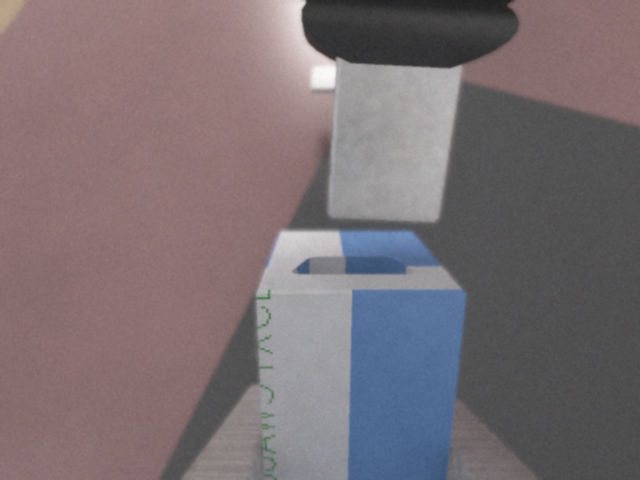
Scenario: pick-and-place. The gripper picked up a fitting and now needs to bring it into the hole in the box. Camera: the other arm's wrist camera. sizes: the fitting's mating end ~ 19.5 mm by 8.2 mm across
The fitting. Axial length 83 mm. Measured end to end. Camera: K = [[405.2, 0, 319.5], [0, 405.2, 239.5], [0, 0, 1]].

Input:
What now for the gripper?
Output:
Tilt the fitting's back end 3.2° left and 3.6° away from the camera, pivoting on its tip. Move the fitting 4.8 mm left and 4.8 mm towards the camera. Then guide it straight in.

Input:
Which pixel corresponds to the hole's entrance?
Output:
(351, 264)

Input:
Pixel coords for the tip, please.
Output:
(380, 213)

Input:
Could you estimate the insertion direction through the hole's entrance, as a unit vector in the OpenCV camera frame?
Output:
[0.00, 0.96, 0.27]

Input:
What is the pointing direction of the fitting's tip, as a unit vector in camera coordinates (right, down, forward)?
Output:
[-0.05, 0.94, 0.34]

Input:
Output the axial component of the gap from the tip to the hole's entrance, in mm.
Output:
8.3 mm

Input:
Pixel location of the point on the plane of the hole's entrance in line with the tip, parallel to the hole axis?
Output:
(378, 257)
